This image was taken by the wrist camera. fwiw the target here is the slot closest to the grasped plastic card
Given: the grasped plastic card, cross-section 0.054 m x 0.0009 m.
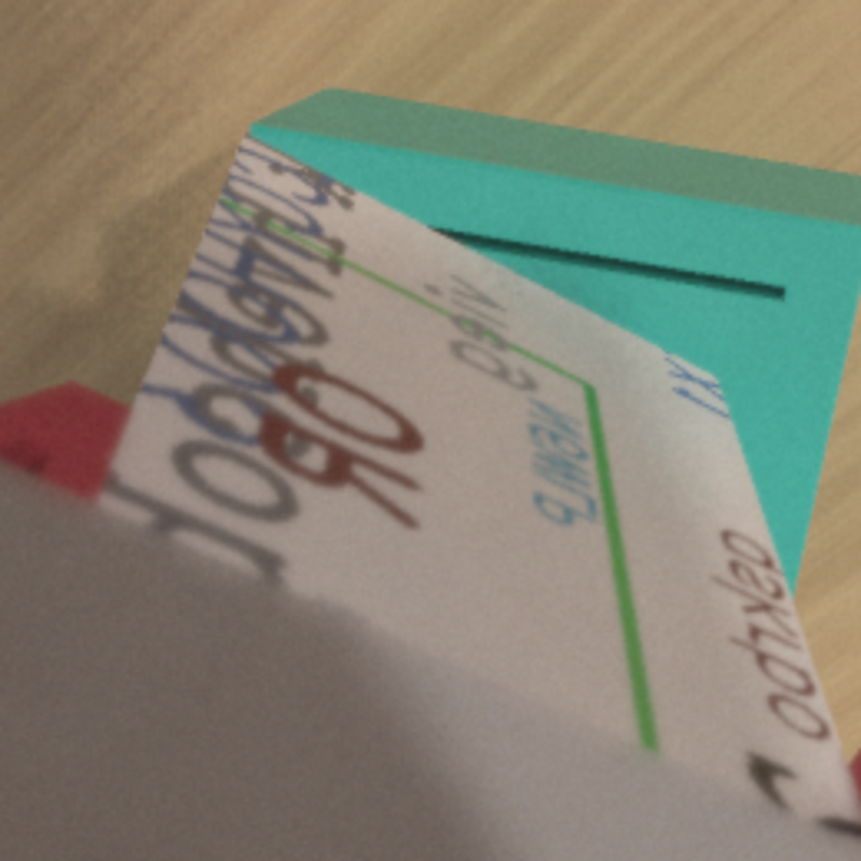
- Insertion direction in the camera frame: [0.14, -0.43, 0.89]
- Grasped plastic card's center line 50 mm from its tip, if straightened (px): [385, 393]
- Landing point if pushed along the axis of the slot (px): [507, 240]
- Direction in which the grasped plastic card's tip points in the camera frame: [-0.04, -0.53, 0.85]
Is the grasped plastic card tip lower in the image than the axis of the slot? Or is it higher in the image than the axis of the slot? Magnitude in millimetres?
Higher, 1.2 mm
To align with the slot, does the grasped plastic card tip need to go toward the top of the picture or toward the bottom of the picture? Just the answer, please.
Down
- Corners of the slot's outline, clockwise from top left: [298, 205], [777, 286], [774, 299], [297, 218]
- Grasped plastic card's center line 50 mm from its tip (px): [498, 461]
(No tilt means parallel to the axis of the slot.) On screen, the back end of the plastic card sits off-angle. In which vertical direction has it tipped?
Down
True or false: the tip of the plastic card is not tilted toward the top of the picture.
False
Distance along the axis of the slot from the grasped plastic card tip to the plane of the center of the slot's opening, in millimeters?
Hard to tell from nearly end-on: roughly 0 to 16 mm. A look from the side would settle it.
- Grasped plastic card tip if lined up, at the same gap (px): [518, 276]
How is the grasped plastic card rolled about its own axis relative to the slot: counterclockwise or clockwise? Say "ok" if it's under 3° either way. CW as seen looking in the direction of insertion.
Clockwise
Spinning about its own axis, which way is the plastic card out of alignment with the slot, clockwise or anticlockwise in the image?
It's out clockwise.
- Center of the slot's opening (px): [535, 252]
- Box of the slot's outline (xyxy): [297, 205, 777, 299]
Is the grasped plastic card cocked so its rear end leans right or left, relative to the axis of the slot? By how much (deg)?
Right, 10°
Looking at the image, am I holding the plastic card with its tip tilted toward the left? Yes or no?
Yes
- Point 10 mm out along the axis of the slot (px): [521, 270]
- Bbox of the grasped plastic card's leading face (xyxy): [254, 139, 705, 378]
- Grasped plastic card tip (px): [488, 263]
